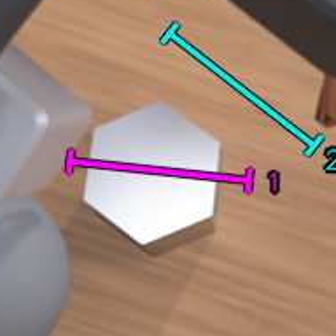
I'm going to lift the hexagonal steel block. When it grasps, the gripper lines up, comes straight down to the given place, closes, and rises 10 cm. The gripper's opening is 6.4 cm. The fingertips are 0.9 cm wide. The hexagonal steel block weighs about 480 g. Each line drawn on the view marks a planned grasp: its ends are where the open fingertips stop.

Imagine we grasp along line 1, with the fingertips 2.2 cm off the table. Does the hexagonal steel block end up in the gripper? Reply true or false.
true
